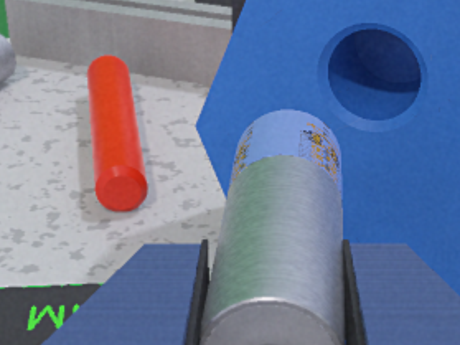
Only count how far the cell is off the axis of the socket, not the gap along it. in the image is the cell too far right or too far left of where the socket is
too far left
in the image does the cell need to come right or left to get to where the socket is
right
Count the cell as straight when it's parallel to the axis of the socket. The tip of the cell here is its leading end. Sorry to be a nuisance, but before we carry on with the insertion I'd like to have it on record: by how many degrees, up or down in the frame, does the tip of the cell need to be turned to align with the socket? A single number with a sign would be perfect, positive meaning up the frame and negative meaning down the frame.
+2.8°
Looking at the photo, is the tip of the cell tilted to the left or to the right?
To the left.
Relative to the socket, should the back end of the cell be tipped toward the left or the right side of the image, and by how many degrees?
Toward the left side, 15.4 degrees
